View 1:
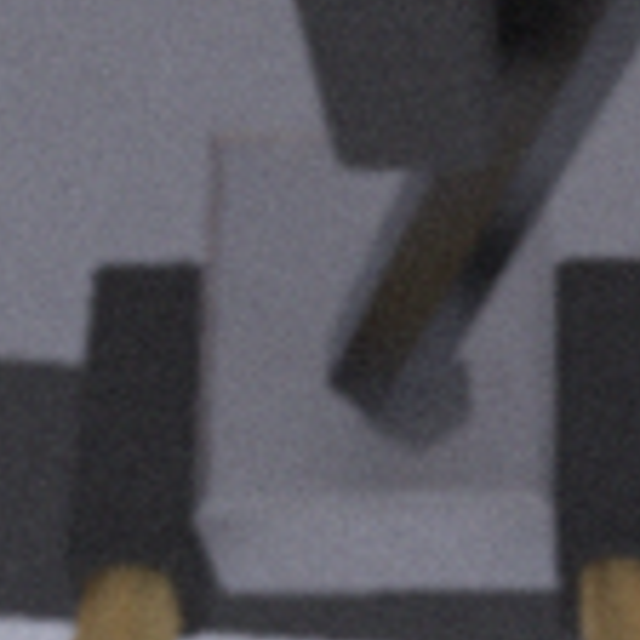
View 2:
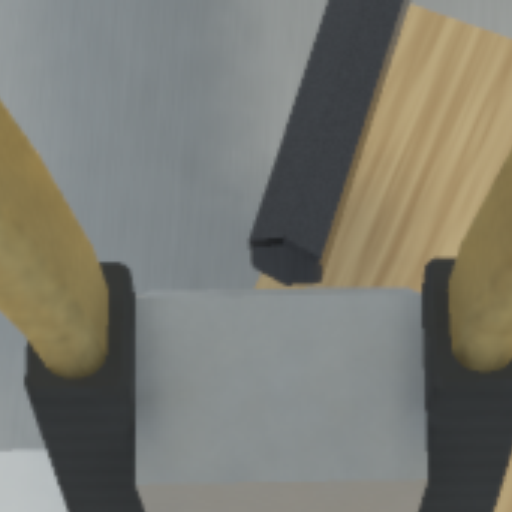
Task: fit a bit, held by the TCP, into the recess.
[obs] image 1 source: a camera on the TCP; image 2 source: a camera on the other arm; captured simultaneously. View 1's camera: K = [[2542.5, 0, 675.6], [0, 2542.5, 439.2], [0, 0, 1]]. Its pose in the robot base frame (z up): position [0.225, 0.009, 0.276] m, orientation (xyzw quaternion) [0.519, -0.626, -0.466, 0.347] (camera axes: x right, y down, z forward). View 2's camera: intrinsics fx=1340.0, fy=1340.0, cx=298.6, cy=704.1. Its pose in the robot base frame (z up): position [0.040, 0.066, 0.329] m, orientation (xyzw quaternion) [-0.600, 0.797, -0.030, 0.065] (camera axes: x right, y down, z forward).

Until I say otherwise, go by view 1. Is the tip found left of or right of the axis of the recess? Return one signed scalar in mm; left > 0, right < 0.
+2.2
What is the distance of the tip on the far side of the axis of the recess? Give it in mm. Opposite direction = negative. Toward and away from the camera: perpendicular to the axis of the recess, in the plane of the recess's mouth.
0.0
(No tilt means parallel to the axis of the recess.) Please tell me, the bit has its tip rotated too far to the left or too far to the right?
Too far to the left.
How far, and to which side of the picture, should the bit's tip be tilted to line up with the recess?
17.6° to the right
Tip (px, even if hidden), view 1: (376, 369)
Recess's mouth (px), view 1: (417, 394)
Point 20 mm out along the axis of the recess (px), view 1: (394, 256)
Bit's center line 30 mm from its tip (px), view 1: (514, 116)
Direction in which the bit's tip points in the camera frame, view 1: [-0.33, 0.39, 0.86]
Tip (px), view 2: (284, 266)
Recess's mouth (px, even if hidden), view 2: (310, 324)
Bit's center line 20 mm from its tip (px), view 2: (349, 63)
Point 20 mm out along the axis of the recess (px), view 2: (305, 103)
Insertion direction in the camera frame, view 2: [0.02, 0.99, -0.16]
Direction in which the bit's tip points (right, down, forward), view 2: [-0.28, 0.94, -0.21]
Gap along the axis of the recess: 5.0 mm
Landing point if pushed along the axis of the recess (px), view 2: (285, 323)
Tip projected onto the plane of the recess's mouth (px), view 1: (383, 400)
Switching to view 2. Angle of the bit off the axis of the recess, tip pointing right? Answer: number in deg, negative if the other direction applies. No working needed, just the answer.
-17.3
